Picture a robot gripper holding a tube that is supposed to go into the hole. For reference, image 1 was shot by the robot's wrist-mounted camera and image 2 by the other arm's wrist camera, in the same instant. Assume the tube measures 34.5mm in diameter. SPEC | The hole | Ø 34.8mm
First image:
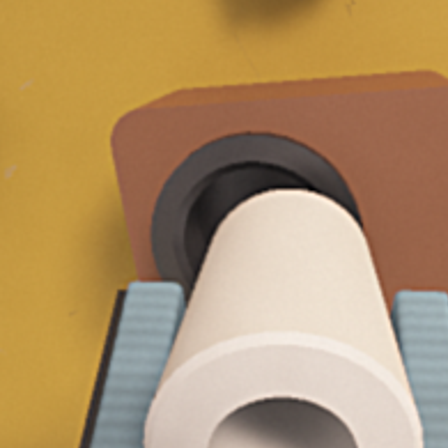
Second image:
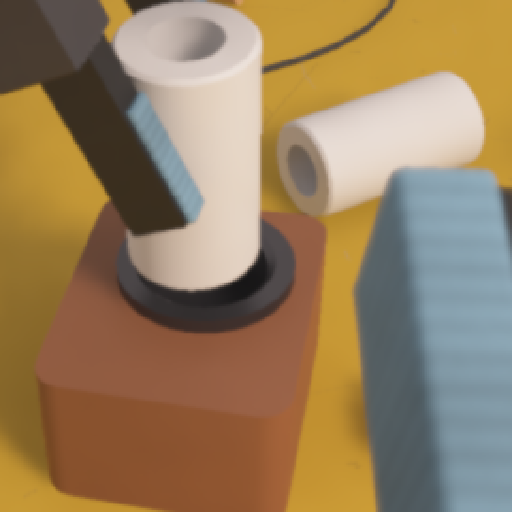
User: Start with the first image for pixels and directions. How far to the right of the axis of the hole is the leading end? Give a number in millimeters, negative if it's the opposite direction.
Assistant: 8.4

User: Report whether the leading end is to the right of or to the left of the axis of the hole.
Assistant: Right

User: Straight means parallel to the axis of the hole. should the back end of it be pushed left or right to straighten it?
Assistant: left
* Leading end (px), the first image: [289, 271]
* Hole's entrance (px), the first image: [256, 247]
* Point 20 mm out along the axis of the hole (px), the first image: [244, 280]
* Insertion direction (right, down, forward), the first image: [0.07, -0.49, 0.87]
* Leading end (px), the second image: [193, 244]
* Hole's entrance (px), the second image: [205, 260]
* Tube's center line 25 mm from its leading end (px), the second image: [190, 169]
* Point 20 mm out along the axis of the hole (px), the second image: [204, 202]
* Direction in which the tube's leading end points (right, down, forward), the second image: [0.08, 0.71, 0.70]
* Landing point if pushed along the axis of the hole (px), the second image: [193, 279]
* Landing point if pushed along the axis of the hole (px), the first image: [292, 252]
